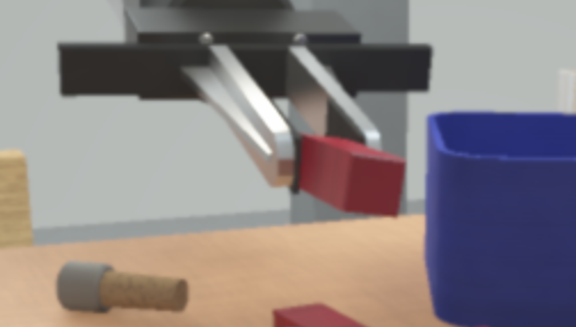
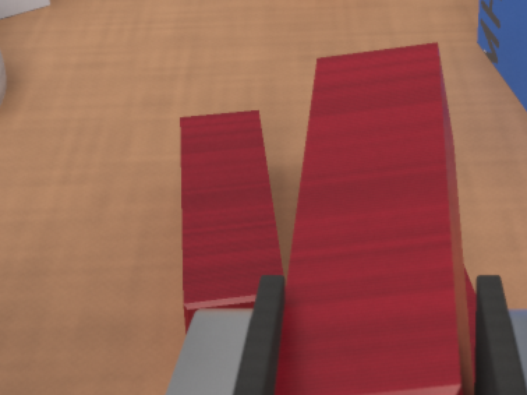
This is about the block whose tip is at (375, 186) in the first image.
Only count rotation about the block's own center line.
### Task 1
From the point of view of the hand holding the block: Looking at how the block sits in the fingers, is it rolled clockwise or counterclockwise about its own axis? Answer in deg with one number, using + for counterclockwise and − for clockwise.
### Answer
9
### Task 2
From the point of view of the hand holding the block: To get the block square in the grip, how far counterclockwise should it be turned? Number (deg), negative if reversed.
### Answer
-9
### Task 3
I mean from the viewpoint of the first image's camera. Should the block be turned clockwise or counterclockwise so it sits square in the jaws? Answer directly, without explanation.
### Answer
Counterclockwise
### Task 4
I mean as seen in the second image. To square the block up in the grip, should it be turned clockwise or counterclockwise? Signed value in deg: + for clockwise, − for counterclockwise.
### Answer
9
